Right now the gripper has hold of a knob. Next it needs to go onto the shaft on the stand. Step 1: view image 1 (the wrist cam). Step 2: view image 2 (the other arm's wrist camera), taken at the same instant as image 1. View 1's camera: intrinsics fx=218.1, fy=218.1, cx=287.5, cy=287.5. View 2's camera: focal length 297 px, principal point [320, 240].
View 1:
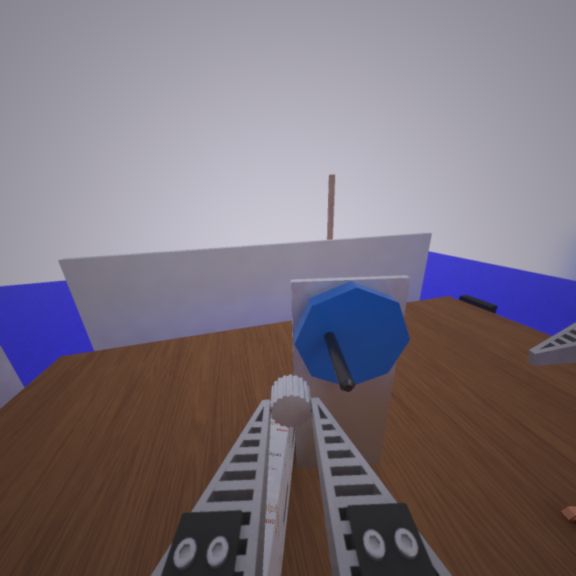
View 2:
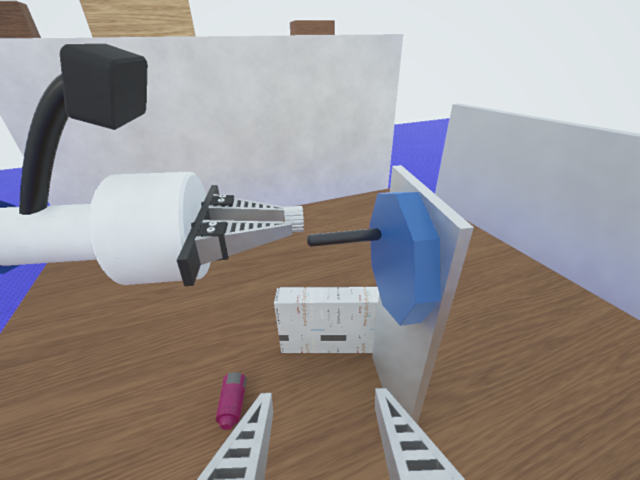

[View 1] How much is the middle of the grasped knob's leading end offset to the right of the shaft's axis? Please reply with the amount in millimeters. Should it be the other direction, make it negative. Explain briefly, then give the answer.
Leading end at [290, 390], shaft at [348, 388]
Gap along the axis ≈ 0.5 mm
Pushed straight on, it lands at [290, 389]
Its miss has a component of 57.0 px to the left
Scale that way ≈ 1.86 px/mm
Offset = 57.0 / 1.86 = 30.6 mm
So: -30.6
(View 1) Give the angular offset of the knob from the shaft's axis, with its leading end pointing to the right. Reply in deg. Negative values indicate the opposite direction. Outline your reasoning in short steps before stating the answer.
Leading end at [290, 390]
10 mm back along its center line: [290, 405]
If it were straight, that would be at [290, 406]
The difference has a component of 0.1 px to the right
At about 2.02 px/mm, that's 0.1 / 2.02 = 0.0 mm
Its back end leans asin(0.0 / 10) = 0° that way
So: 0
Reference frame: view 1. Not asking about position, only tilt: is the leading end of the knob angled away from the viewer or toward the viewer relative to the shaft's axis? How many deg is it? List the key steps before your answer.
If it were straight, the knob would be seen about 45° from end-on
It's seen about 43° from end-on
Its back end leans 45 - 43 = 2° toward the viewer, so its leading end points away from the viewer
So: Away, 2 deg
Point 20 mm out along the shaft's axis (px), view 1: [360, 422]
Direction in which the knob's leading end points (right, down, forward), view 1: [-0.02, -0.31, 0.95]
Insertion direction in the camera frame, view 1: [-0.02, -0.34, 0.94]
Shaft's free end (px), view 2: [307, 240]
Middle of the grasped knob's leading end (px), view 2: [302, 218]
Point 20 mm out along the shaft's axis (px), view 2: [278, 243]
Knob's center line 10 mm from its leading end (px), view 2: [289, 219]
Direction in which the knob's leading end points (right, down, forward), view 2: [0.99, -0.06, 0.12]
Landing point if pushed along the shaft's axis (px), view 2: [303, 218]
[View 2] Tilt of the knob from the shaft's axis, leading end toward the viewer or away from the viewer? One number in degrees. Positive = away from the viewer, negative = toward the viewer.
1
